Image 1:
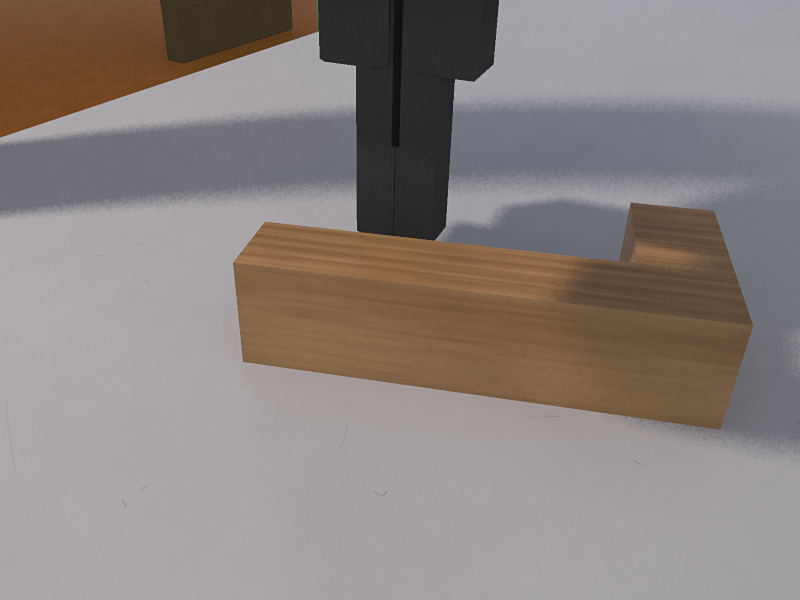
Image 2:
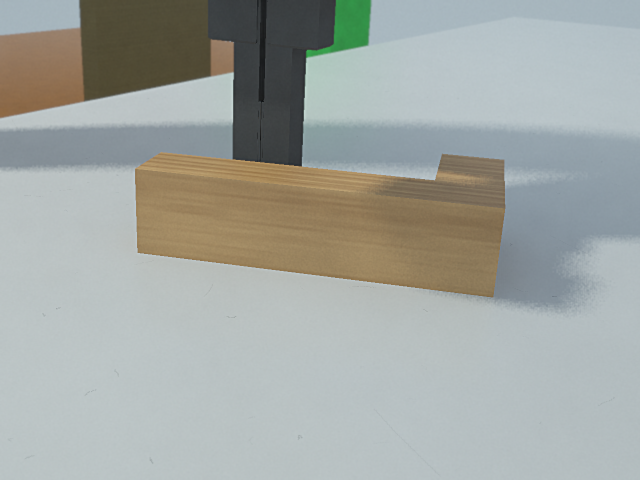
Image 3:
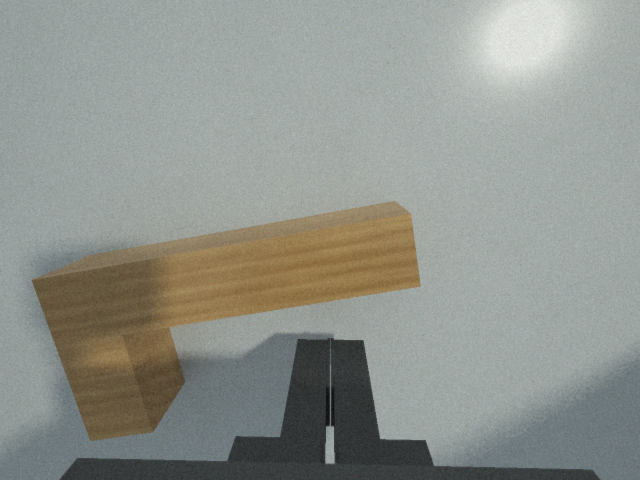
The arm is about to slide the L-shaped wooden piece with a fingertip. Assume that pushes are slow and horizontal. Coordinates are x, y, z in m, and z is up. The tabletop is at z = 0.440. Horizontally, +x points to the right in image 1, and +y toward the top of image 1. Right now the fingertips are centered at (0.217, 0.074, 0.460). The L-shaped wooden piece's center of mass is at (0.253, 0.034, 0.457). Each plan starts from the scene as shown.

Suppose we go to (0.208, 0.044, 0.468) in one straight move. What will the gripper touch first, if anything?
The L-shaped wooden piece

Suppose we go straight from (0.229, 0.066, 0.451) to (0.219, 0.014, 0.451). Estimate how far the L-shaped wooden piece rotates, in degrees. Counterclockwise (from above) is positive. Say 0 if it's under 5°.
31

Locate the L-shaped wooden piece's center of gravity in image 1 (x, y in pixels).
(527, 310)
